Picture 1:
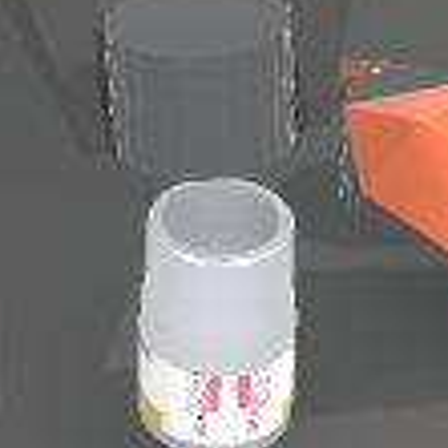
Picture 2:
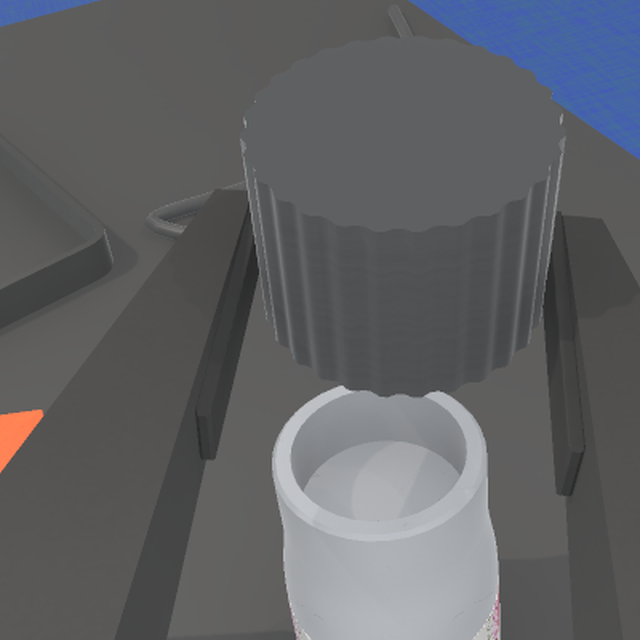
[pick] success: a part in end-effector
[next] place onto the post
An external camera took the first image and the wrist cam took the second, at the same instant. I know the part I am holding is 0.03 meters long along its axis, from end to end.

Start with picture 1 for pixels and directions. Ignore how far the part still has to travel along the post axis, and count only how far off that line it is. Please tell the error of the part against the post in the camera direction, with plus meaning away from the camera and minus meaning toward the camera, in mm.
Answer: -7.2 mm

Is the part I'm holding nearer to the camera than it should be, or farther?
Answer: It's nearer than it should be.

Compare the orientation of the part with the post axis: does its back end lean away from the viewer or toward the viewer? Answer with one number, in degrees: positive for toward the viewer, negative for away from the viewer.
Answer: -7

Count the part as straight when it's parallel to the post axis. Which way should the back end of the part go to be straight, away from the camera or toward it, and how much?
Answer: Toward the camera, 7 degrees.

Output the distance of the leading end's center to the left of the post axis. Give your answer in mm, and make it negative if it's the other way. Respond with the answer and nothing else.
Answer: 4.5

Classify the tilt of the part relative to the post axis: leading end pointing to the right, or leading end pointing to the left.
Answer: Right

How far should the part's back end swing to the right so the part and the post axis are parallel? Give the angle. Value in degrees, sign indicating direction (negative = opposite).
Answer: 4

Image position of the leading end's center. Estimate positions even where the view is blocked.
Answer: (203, 137)

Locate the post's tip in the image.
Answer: (221, 218)

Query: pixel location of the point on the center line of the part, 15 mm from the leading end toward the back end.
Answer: (200, 78)

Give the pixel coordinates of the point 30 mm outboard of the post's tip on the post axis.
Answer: (224, 111)

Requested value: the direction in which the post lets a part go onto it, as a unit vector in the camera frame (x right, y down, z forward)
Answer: [0.02, 0.87, 0.50]

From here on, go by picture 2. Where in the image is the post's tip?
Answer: (377, 450)

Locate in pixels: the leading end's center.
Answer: (402, 287)

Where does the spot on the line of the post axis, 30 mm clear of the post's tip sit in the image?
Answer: (361, 303)

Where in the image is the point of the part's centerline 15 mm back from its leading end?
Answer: (401, 210)

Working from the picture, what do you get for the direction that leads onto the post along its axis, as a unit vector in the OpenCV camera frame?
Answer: [0.12, 0.80, 0.59]

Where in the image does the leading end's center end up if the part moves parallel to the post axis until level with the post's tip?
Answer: (412, 419)

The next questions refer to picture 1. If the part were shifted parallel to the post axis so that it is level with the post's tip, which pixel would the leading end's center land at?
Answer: (201, 236)

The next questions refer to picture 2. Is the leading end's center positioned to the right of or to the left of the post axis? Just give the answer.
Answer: Right

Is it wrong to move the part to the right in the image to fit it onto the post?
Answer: Yes
